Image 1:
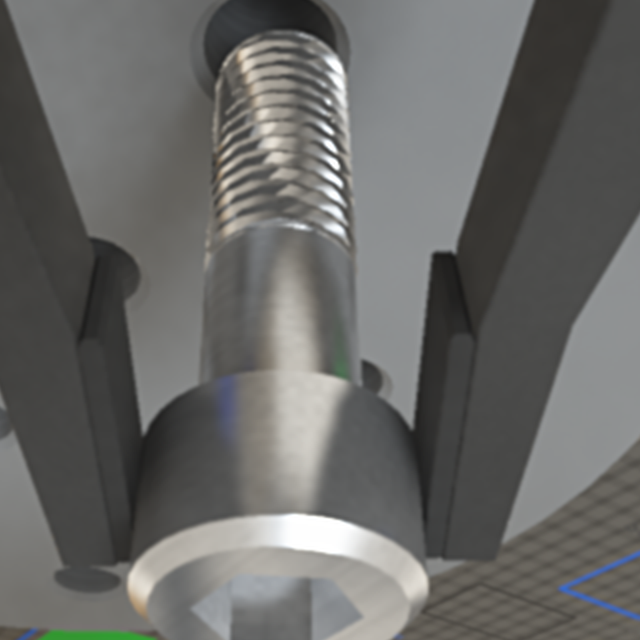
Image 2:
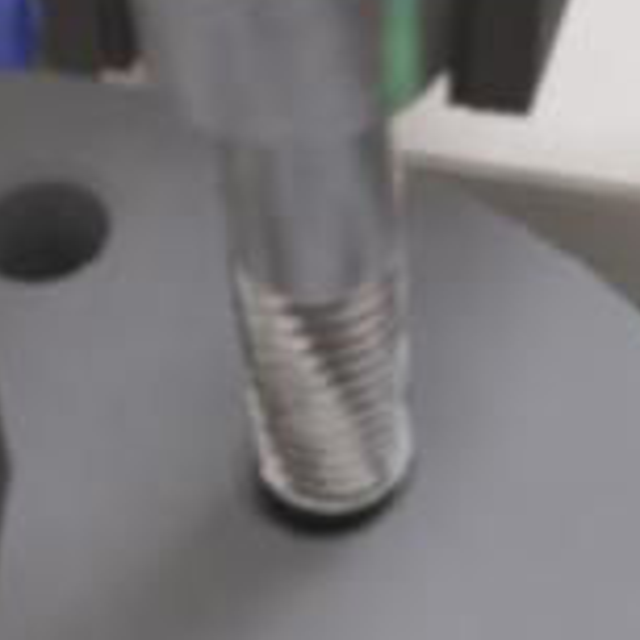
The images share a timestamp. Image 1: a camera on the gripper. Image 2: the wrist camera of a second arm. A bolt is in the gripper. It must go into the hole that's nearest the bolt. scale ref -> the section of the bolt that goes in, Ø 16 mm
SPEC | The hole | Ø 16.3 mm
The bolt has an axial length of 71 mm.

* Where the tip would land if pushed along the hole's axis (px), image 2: [336, 473]
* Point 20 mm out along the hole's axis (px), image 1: [269, 172]
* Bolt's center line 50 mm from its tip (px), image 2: [301, 85]
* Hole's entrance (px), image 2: [324, 463]
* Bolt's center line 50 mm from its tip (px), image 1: [279, 414]
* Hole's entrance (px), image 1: [270, 56]
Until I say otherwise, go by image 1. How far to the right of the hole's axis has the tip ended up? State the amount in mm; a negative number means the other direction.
1.5
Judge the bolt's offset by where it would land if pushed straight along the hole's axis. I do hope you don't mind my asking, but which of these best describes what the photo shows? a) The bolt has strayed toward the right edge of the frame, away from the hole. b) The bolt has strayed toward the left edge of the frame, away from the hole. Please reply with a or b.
a
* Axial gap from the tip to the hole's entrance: 4.1 mm
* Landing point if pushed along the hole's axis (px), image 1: [282, 64]
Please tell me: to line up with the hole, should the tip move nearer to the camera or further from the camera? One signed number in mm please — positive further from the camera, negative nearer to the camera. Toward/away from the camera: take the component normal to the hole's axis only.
-1.0
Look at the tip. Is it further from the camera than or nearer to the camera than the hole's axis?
Further
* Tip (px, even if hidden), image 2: [334, 452]
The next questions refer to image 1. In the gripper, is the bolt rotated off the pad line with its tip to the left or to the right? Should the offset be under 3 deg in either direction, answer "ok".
ok
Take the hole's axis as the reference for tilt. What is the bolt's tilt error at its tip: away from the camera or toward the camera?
The tip is off by 3° away from the camera.
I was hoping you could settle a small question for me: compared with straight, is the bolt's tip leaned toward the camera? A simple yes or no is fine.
No
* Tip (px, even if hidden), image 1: [282, 86]
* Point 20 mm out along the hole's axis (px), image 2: [311, 352]
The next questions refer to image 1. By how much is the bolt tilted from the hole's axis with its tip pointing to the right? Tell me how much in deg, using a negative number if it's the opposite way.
0
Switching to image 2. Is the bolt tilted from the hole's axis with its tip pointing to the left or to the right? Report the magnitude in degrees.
Left, 1 deg
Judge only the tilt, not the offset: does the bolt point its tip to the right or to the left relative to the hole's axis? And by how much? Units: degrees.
Left, 1 deg
